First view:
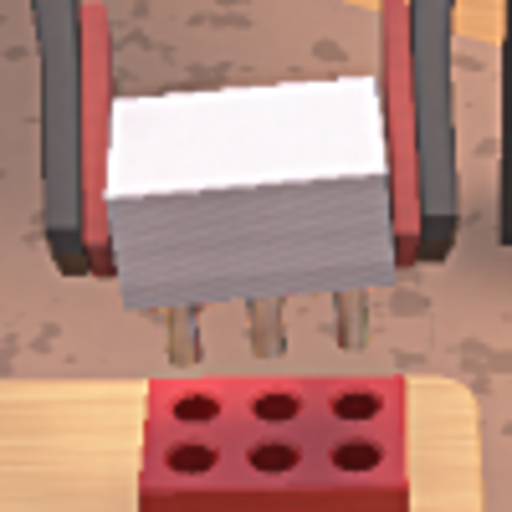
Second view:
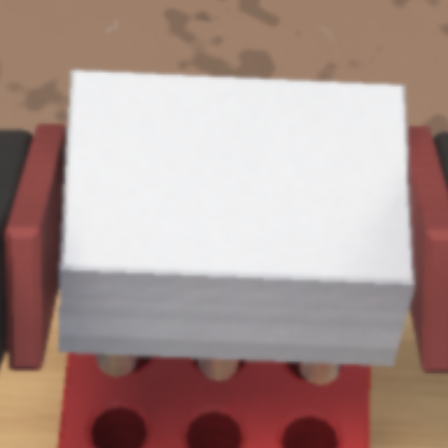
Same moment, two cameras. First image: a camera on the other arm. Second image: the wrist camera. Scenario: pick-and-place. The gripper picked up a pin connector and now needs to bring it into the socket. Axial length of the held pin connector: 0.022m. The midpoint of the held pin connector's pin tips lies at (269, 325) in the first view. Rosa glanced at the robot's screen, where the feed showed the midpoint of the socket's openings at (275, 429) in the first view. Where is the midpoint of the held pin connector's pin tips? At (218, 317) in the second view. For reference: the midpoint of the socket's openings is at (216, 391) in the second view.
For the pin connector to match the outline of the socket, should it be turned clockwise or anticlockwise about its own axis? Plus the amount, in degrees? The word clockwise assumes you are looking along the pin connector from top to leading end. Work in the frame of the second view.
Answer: 3° clockwise
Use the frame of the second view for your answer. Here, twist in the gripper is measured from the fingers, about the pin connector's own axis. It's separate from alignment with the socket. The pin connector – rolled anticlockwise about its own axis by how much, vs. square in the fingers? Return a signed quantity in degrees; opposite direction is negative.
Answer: 0
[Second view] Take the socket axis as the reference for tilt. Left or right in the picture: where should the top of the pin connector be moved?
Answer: Left
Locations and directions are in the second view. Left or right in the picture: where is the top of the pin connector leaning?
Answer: Right
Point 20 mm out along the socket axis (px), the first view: (268, 264)
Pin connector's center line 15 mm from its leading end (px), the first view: (252, 195)
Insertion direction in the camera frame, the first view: [-0.03, 0.82, 0.58]
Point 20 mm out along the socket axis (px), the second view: (215, 268)
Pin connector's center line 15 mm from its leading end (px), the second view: (231, 219)
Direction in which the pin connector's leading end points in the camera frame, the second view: [-0.06, 0.62, 0.78]
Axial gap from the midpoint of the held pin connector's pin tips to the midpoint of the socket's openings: 12.7 mm
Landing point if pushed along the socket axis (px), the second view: (219, 392)
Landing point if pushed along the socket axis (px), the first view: (273, 428)
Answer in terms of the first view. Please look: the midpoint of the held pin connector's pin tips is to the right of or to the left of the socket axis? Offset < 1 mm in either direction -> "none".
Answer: none
